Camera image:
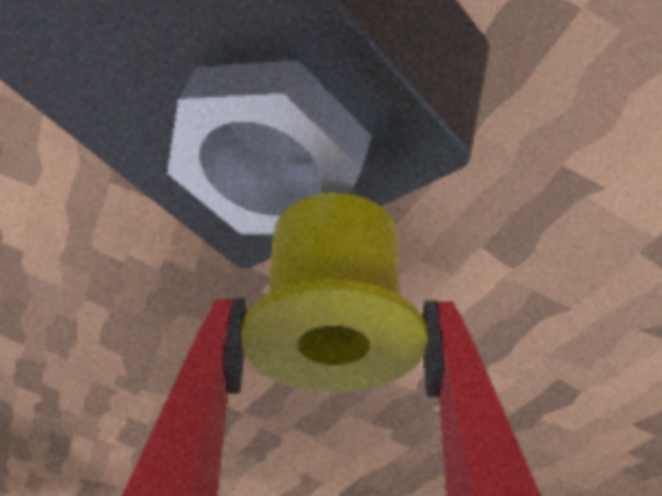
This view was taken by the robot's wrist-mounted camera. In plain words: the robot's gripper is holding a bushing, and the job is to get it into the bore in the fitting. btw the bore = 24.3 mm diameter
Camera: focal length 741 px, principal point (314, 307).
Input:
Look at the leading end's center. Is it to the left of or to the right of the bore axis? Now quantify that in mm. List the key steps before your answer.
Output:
Leading end at (335, 237), bore at (259, 171)
Gap along the axis ≈ 5.7 mm
Pushed straight in, it lands at (341, 215)
Its miss has a component of 91.7 px to the right
Scale that way ≈ 5.15 px/mm
Offset = 91.7 / 5.15 = 17.8 mm
Answer: 17.8 mm right
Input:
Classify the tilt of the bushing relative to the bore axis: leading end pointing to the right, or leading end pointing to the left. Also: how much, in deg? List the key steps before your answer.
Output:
Leading end at (335, 237)
20 mm back along its center line: (334, 321)
If it were straight, that would be at (309, 320)
The difference has a component of 22.8 px to the right
At about 5.6 px/mm, that's 22.8 / 5.6 = 4.1 mm
Its back end leans asin(4.1 / 20) = 12° that way, so its leading end points to the left
Answer: 12 degrees left
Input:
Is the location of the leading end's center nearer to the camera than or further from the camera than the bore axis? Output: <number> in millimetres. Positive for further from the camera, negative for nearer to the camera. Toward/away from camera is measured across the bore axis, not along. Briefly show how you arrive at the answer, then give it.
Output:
Leading end at (335, 237), bore at (259, 171)
Gap along the axis ≈ 5.7 mm
Pushed straight in, it lands at (341, 215)
Its miss has a component of 13.3 px further from the camera
Scale that way ≈ 3.47 px/mm
Offset = 13.3 / 3.47 = 3.8 mm
Answer: +3.8
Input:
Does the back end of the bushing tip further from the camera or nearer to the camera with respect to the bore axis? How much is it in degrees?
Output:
4 degrees nearer
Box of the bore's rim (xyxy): [199, 121, 320, 215]
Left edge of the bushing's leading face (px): (275, 225)
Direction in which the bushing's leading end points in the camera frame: [0.03, -0.81, 0.59]
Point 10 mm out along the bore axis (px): (244, 209)
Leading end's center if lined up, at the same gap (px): (251, 192)
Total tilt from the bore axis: 12 degrees
